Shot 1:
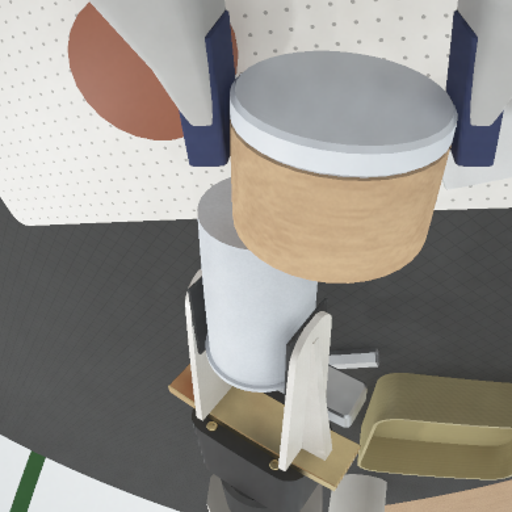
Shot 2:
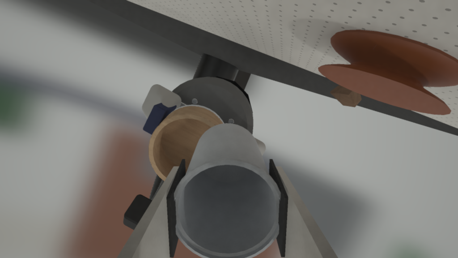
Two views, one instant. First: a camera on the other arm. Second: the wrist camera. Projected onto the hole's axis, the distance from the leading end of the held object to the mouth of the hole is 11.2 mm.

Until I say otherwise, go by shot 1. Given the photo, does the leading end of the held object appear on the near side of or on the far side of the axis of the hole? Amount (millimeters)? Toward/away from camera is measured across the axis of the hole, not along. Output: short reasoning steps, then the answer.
Shot 1: tip at [260, 207], hole at [330, 213]
Shot 2: tip at [227, 154], hole at [188, 152]
Let g be the gap along the axis, d the offset away from shot 1's camera, and s the offset to the right in shot 1
s ≈ -18.5 mm
In shot 1 it looks 0.8 mm out along the axis: 0.78 g - 0.62 d - 0.06 s = 0.8
In shot 2 it looks -7.1 mm out along the axis: 0.34 g - 0.93 d - 0.15 s = -7.1
Solving: g = 11.3 mm, d = 14.8 mm
Answer: far side, 14.8 mm
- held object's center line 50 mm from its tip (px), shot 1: [260, 322]
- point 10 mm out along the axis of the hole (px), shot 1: [327, 243]
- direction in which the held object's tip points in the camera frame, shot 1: [0.11, -0.77, -0.63]
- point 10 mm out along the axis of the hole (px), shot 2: [186, 158]
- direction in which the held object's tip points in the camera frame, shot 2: [-0.01, -0.25, 0.97]
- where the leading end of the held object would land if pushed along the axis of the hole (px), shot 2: [227, 147]
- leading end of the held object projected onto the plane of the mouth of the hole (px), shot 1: [260, 174]
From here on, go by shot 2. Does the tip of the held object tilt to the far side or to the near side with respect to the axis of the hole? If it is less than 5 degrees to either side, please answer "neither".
neither
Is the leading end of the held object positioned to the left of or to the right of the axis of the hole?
right
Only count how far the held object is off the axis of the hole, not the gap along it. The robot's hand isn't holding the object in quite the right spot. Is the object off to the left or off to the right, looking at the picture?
It's off to the right.
